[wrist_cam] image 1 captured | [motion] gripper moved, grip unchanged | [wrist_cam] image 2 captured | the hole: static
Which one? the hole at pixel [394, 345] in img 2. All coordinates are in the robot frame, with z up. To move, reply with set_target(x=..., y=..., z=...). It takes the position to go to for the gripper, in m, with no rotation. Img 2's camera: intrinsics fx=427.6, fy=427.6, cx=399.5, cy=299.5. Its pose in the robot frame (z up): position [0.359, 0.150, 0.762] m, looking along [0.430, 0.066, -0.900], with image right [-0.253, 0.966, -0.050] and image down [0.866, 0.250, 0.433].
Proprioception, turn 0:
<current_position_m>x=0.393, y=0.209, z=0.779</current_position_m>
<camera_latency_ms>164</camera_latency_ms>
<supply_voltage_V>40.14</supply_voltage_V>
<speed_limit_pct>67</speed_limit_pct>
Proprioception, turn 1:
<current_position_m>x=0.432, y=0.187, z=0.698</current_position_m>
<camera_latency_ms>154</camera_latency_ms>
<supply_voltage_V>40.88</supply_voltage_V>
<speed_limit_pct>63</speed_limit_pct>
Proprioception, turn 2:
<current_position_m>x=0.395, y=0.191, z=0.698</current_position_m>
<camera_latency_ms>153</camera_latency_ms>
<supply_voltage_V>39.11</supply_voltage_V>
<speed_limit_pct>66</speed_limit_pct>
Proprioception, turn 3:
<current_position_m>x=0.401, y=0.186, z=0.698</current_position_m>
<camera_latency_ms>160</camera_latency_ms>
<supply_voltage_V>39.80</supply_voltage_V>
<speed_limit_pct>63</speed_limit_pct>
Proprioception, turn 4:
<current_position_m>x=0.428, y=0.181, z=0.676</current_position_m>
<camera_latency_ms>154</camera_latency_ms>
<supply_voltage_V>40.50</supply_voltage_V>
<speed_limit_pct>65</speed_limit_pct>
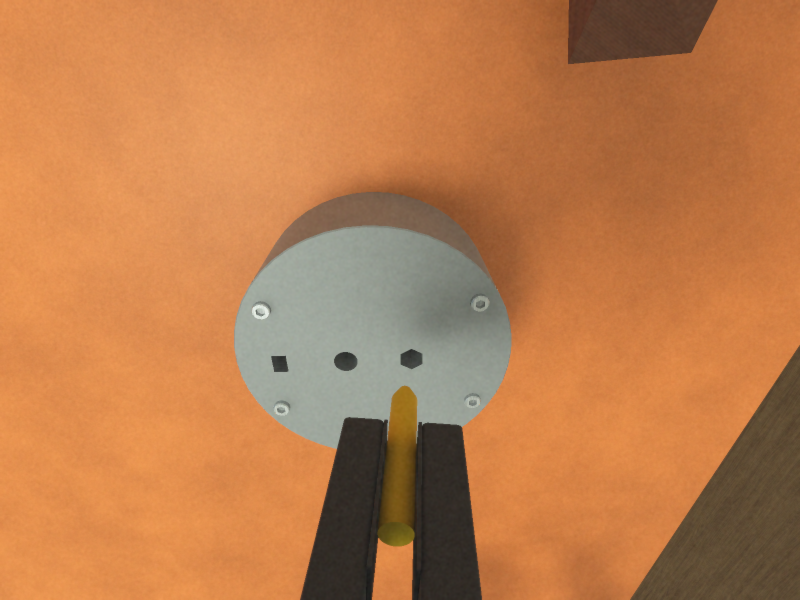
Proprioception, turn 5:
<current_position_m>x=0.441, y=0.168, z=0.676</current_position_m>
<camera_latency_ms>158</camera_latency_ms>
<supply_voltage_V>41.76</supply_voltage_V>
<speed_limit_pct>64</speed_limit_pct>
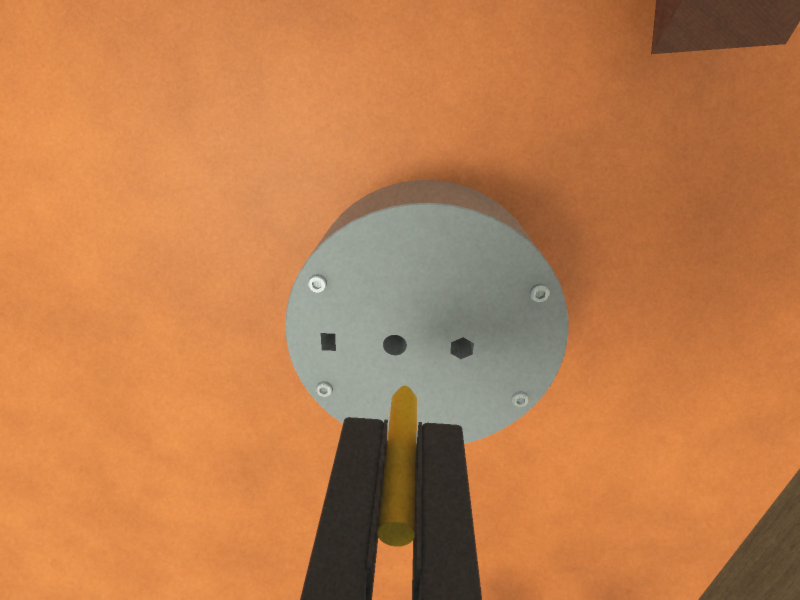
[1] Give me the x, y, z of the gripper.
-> x=0.441, y=0.168, z=0.676
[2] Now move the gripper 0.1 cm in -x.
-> set_target(x=0.440, y=0.168, z=0.676)
